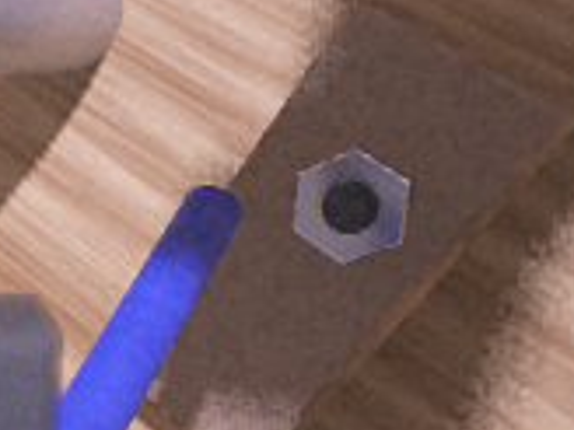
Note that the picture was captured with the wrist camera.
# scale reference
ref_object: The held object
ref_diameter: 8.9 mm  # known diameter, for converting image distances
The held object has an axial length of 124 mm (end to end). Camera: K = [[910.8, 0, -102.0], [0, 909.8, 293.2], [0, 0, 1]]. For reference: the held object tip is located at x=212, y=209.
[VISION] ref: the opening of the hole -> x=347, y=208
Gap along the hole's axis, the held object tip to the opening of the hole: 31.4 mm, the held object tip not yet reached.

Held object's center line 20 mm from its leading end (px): x=165, y=291
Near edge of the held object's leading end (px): x=239, y=202
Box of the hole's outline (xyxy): [319, 181, 377, 235]
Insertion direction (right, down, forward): [0.67, -0.18, 0.72]
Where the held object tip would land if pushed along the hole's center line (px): x=287, y=189
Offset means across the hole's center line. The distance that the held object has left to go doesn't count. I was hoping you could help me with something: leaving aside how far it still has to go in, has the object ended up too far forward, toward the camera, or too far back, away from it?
back
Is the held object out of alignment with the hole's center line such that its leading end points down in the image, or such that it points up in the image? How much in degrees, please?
27° up
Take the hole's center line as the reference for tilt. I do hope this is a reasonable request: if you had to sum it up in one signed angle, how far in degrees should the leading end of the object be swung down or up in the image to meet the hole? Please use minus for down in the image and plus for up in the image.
-27°
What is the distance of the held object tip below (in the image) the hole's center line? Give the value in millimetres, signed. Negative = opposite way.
-6.1
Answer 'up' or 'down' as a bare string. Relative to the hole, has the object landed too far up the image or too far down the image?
up
